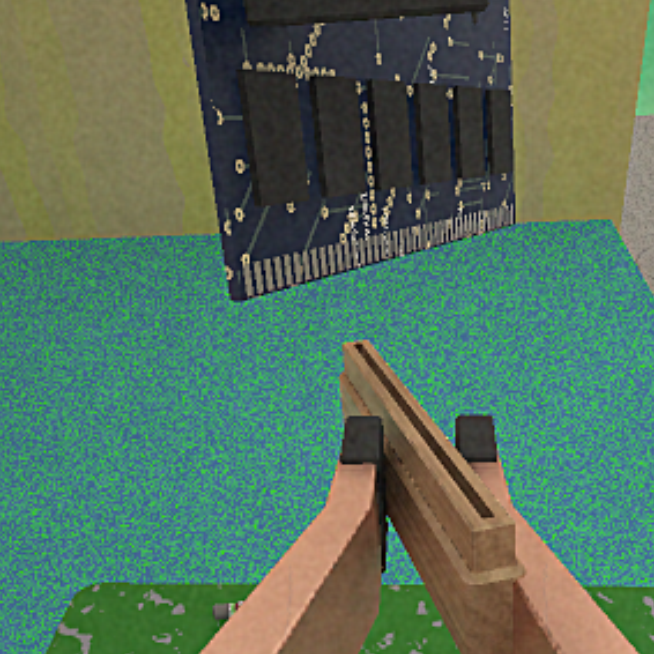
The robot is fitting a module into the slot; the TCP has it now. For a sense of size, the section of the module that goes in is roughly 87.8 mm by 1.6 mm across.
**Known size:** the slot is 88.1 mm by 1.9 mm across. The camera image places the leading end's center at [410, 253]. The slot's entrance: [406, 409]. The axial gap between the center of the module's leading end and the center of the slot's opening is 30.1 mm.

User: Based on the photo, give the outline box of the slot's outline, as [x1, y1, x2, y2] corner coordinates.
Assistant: [354, 345, 490, 513]
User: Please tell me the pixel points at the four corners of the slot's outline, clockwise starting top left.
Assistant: [354, 346], [362, 345], [490, 510], [477, 513]
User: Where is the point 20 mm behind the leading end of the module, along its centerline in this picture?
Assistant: [401, 115]
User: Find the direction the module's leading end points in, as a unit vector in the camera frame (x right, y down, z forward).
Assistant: [0.07, 0.93, 0.37]
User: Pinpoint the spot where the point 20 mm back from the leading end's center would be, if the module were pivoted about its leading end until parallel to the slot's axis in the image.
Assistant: [402, 114]
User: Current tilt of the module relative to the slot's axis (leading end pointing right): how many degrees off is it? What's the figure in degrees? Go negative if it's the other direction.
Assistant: 1
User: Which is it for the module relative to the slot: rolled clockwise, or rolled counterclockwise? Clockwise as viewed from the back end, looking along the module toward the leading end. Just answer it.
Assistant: clockwise
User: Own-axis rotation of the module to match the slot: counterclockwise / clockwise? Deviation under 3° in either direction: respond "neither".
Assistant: counterclockwise
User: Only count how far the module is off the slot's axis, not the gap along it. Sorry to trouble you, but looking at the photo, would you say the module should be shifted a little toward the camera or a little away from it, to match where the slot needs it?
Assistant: away
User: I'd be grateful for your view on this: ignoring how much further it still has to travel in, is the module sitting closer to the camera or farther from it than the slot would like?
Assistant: closer
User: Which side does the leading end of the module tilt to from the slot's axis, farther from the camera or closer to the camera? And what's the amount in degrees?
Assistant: 6° closer
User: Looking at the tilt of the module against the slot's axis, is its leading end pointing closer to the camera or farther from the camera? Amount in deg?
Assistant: 6° closer
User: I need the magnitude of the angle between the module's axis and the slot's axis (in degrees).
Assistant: 6
